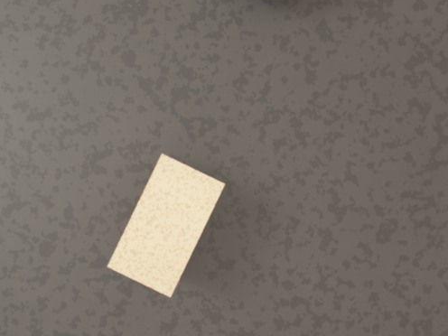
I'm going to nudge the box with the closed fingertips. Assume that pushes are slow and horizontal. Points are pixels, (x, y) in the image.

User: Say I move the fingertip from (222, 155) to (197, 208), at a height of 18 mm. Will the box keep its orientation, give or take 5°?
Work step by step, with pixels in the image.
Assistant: In the image, it goes mostly down.
The center of mass is at (168, 221).
The push's line passes right of the center of mass.
Pushing down, right of the center of mass, turns it clockwise.
Answer: No
